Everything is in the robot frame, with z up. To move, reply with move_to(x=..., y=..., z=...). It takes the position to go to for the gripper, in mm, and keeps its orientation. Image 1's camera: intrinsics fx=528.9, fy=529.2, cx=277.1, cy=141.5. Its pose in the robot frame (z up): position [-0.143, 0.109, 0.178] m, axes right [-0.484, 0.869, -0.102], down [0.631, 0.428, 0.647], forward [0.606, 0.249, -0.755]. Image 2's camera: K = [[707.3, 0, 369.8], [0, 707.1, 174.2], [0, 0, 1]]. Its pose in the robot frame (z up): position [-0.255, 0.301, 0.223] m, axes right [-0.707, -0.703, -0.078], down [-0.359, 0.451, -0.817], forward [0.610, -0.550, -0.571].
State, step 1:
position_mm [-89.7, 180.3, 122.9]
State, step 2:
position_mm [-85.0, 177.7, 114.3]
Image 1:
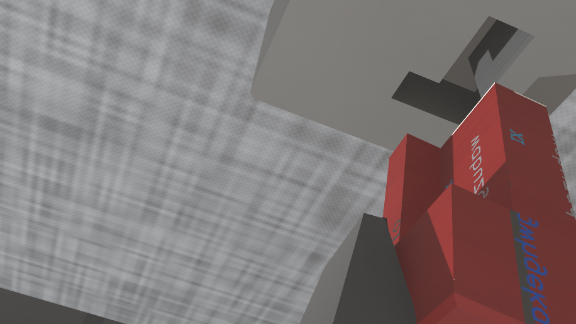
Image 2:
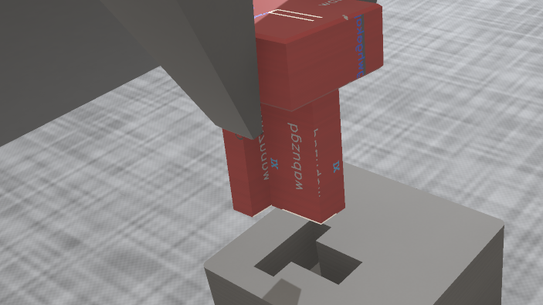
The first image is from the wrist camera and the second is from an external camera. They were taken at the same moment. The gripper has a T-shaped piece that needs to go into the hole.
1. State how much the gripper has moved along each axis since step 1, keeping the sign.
[4.7, -2.6, -8.6]
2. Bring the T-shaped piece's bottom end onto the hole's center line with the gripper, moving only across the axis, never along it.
move_to(x=-89.7, y=177.1, z=114.3)
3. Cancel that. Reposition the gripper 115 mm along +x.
move_to(x=30.0, y=177.7, z=114.3)
